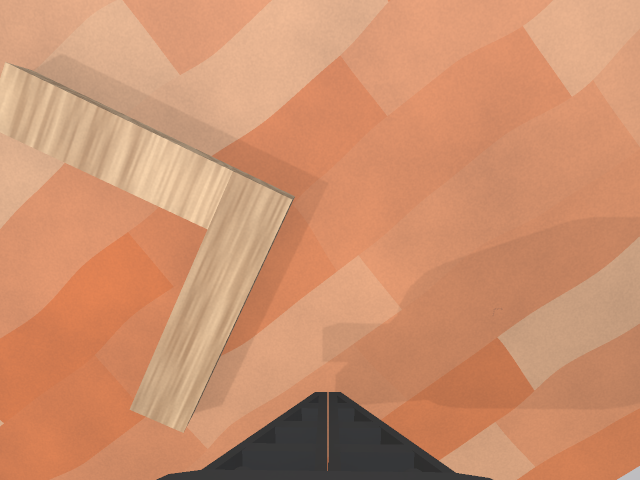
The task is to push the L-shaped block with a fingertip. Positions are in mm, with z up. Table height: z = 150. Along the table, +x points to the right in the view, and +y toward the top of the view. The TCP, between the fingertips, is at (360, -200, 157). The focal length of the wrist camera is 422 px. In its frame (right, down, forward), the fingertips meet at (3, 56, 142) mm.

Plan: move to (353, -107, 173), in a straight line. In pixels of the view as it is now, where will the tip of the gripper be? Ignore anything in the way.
(302, 112)

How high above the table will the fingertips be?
23 mm

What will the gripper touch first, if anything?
Nothing

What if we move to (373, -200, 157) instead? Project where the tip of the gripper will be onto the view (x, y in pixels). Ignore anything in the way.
(367, 407)

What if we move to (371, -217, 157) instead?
(360, 453)
